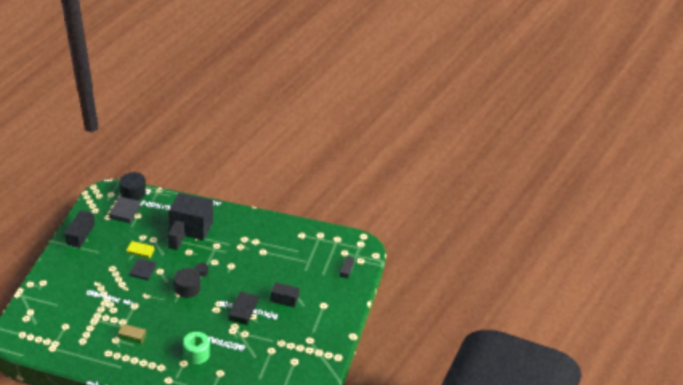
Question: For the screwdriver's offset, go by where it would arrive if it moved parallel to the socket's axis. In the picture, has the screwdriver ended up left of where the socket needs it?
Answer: Yes

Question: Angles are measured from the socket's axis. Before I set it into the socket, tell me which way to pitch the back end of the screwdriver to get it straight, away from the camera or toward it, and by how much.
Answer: Away from the camera by 3°

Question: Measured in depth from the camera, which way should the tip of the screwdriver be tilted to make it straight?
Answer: Toward the camera

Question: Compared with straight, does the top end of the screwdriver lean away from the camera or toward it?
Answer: toward

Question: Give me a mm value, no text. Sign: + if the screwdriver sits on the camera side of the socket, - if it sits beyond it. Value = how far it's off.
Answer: -14

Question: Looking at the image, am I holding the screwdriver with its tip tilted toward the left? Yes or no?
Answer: No
